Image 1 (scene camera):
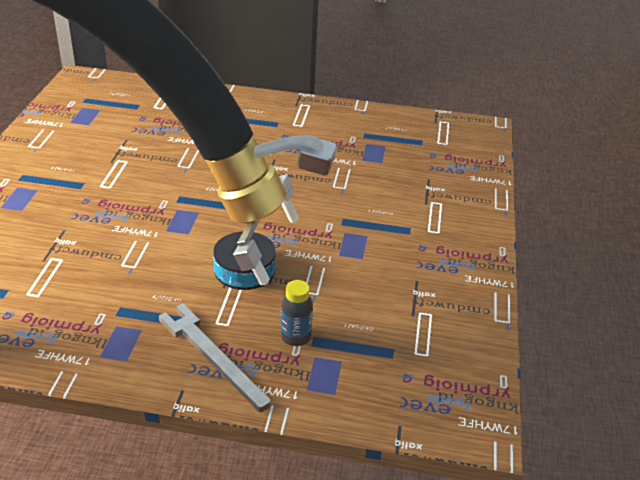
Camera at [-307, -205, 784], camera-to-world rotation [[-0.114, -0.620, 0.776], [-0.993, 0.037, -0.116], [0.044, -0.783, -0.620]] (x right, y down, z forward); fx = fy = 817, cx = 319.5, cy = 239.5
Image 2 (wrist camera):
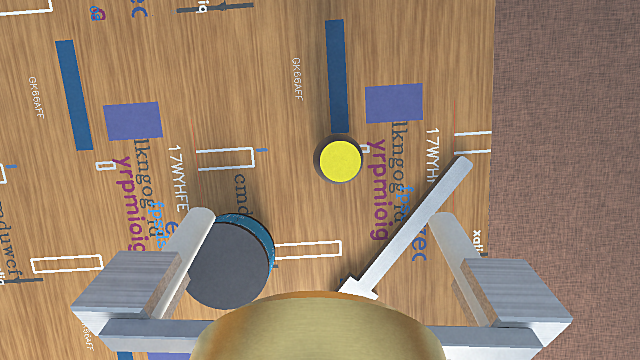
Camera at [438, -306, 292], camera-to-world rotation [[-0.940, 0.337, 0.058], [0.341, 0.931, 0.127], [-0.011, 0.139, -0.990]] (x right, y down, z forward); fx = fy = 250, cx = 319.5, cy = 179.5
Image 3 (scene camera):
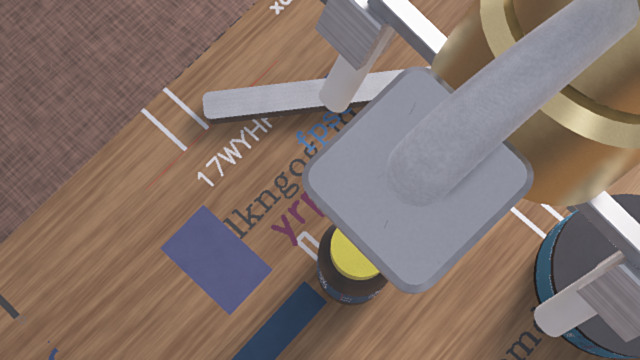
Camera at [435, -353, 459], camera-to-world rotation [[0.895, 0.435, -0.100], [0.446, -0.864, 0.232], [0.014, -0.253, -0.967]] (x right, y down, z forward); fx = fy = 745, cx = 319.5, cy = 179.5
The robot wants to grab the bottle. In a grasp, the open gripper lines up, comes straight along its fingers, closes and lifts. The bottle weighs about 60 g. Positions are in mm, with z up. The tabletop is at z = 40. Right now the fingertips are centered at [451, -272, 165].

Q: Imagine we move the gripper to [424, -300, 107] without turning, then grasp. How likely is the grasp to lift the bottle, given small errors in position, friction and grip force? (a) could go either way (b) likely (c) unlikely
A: b

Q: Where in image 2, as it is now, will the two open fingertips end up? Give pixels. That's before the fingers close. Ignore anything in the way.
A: [268, 144] and [419, 147]

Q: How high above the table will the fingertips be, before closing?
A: 67 mm

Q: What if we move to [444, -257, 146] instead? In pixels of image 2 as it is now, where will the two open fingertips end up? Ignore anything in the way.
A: [250, 223] and [432, 227]

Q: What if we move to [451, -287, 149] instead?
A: [217, 181] and [407, 185]

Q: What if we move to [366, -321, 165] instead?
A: [337, 61] and [568, 65]

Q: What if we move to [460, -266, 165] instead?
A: [206, 229] and [414, 234]

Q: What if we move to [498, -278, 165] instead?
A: [130, 232] and [337, 237]

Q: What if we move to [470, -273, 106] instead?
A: [225, 199] and [370, 202]

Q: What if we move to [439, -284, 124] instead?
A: [251, 174] and [414, 177]
